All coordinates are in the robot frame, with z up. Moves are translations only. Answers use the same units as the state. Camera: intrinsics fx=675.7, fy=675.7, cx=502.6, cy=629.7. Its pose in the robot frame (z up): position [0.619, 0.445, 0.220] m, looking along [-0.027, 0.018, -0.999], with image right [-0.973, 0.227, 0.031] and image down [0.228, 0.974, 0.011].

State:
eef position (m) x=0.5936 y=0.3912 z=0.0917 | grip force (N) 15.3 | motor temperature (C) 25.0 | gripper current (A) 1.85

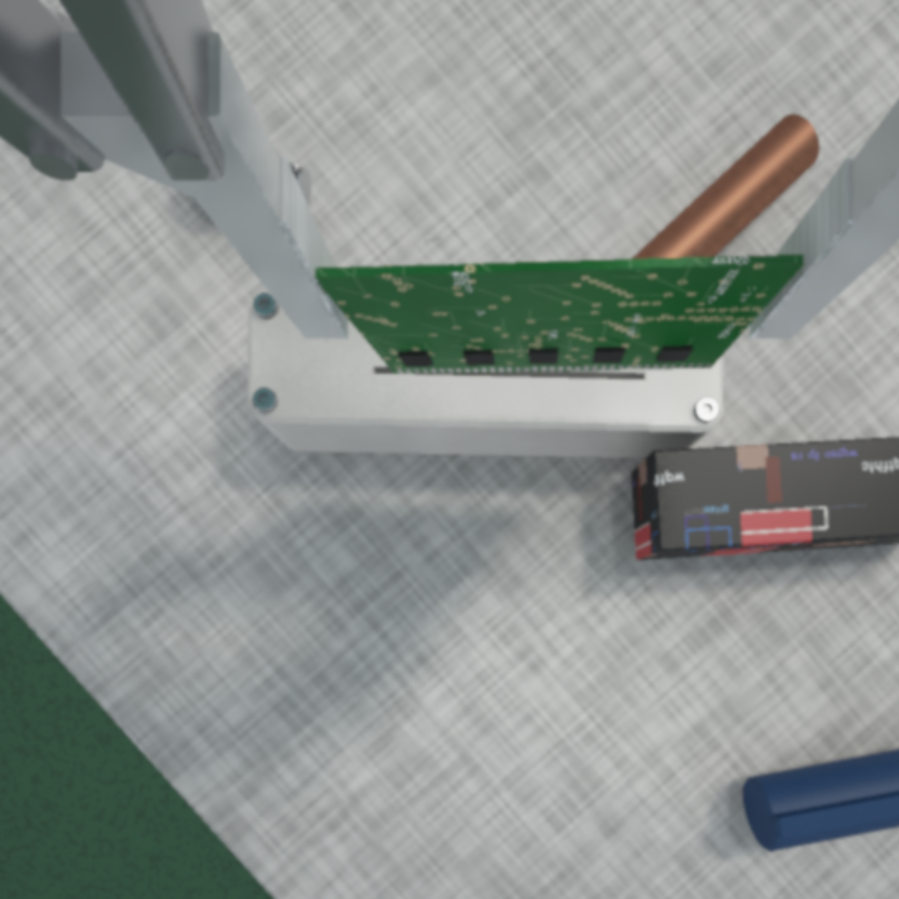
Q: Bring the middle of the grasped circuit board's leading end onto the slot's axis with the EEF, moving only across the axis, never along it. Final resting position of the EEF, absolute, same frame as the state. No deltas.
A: x=0.5998 y=0.3808 z=0.0917
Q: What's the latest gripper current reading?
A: 1.85 A
